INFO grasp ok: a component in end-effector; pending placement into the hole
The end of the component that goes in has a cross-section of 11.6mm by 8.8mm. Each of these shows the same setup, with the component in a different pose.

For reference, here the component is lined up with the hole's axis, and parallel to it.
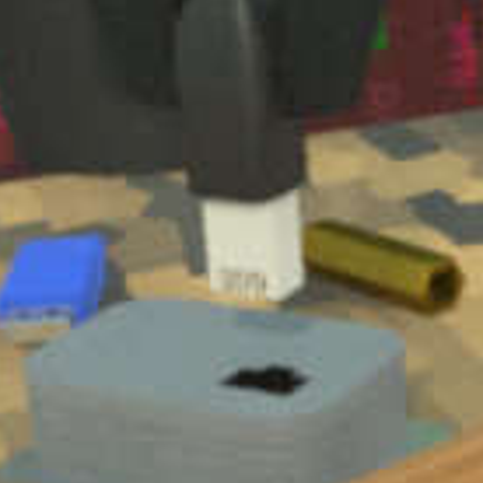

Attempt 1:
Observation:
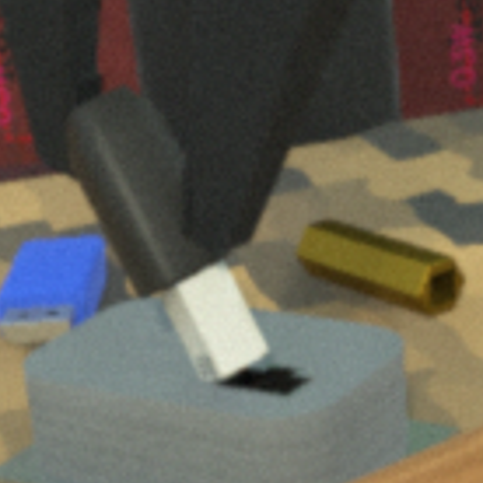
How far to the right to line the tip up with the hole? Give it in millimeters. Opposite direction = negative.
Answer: 4.5
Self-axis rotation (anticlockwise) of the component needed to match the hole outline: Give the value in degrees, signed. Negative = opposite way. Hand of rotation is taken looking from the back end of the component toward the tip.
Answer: 35
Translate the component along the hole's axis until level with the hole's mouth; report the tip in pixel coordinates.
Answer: (234, 389)
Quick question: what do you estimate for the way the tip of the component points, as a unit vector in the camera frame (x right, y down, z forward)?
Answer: [0.46, 0.88, 0.13]
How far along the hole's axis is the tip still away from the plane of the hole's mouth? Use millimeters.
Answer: 3.1 mm

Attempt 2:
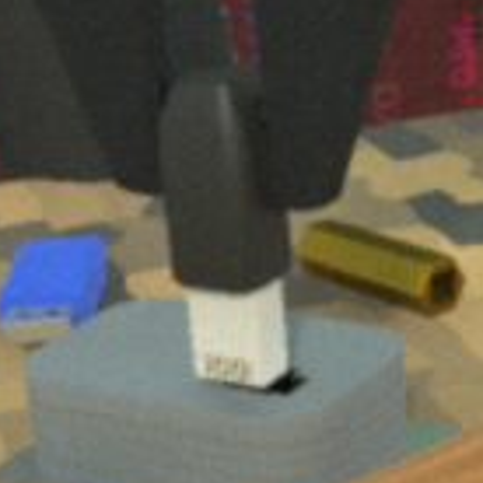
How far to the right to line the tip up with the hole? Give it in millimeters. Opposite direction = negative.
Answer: 3.3
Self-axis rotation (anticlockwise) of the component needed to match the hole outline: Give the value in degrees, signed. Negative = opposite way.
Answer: 0
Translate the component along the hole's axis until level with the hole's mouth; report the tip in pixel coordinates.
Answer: (243, 396)
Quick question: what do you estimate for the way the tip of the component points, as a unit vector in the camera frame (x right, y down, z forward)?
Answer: [0.10, 0.89, 0.45]
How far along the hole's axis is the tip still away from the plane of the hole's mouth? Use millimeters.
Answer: 3.5 mm

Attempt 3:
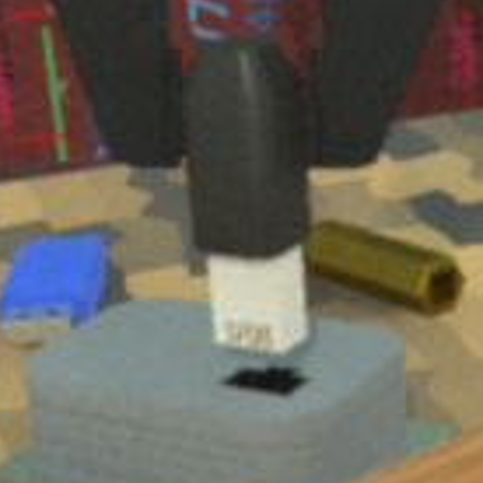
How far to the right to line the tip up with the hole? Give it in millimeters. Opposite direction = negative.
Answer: 0.0
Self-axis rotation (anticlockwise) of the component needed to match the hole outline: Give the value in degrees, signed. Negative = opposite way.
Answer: 0
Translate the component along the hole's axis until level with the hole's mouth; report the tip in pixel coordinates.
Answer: (265, 381)
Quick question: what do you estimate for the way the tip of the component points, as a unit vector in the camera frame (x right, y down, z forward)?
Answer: [0.10, 0.89, 0.45]
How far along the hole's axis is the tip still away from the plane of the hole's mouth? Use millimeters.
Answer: 6.5 mm

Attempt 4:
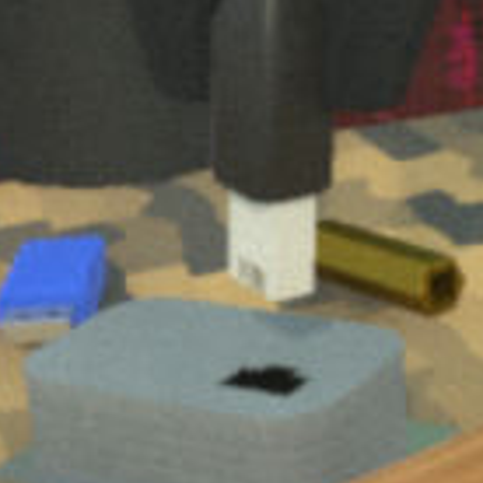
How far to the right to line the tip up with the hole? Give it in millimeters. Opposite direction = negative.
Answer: -2.0
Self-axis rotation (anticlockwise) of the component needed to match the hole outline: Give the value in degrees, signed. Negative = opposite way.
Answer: 25
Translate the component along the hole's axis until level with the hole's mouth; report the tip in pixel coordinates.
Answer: (279, 385)
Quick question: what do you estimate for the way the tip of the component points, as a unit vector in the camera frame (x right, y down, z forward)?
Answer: [0.01, 0.86, 0.50]
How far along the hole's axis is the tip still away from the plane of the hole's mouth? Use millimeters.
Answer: 15.7 mm

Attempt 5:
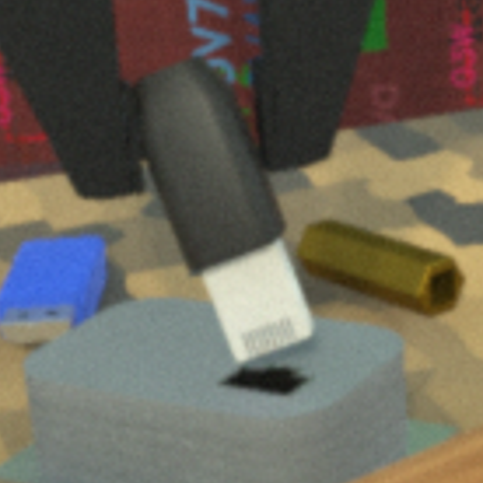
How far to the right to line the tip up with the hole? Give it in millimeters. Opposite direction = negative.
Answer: -2.1
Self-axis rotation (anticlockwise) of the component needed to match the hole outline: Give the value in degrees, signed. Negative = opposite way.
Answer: -28
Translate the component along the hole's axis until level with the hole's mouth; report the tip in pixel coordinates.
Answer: (278, 372)
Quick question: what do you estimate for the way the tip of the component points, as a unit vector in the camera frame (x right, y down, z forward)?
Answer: [0.37, 0.90, 0.24]
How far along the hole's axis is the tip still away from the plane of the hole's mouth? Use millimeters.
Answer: 4.3 mm

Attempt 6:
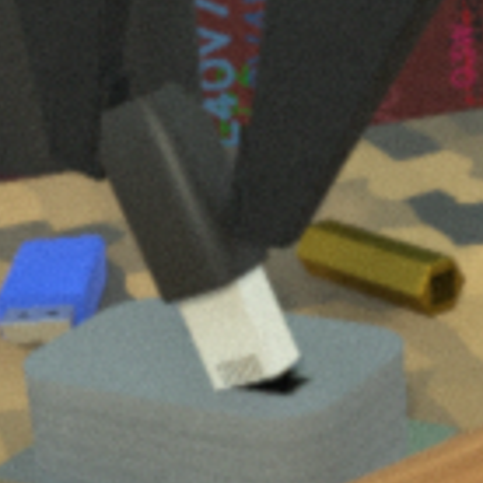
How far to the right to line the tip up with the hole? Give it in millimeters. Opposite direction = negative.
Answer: 0.9
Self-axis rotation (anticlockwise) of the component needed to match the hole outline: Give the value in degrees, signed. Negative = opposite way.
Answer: 1
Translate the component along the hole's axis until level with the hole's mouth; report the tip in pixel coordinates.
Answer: (259, 388)
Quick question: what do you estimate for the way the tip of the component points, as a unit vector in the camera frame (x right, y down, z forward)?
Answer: [0.40, 0.88, 0.26]
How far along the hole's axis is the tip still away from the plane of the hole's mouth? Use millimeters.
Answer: 2.2 mm

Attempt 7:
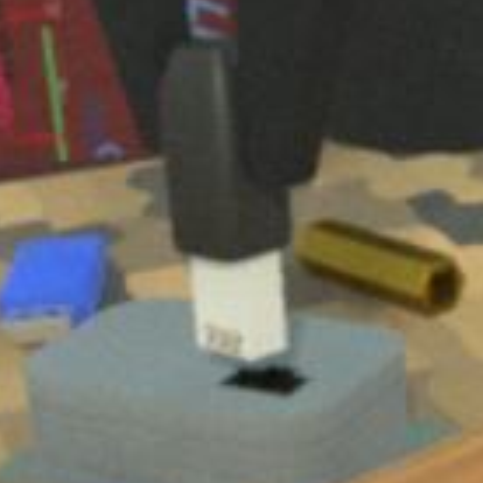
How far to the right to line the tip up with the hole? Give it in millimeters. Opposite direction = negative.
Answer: 2.9
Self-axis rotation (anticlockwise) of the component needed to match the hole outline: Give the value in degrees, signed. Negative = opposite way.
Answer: 15
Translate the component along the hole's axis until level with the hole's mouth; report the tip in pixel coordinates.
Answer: (246, 394)
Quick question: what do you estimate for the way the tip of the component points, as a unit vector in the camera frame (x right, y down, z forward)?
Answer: [0.09, 0.91, 0.40]
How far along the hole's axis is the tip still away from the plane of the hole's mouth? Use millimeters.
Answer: 7.3 mm
